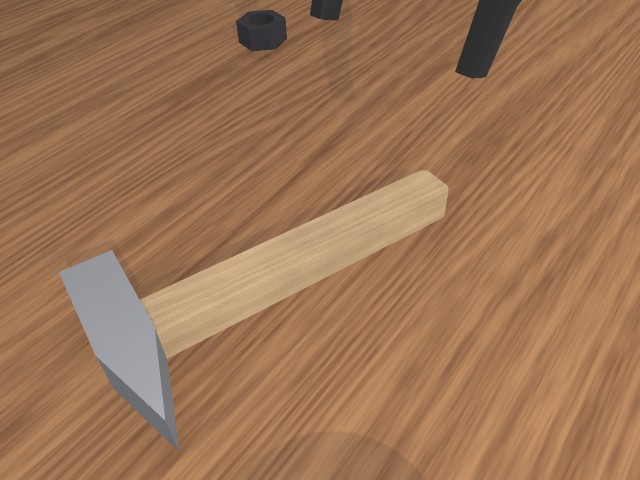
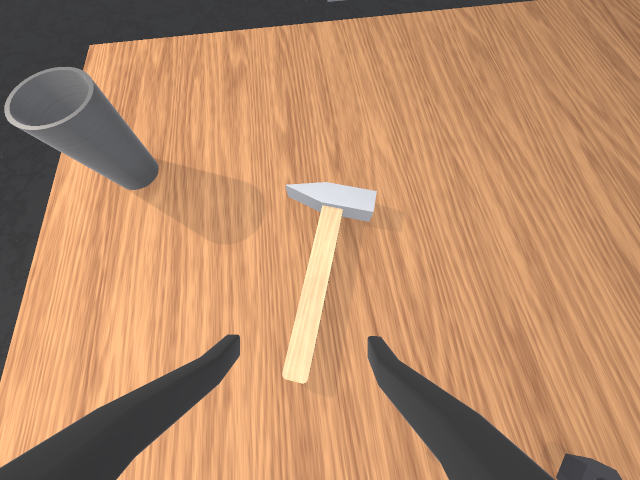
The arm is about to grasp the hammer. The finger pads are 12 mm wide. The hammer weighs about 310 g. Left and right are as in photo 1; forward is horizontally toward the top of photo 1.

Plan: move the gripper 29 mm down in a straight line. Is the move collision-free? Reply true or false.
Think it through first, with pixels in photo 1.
Path of the gripper's tip: (391, 43) to (387, 109)
Height above the table: 93 mm to 64 mm
Nothing is in the way.
Answer: true
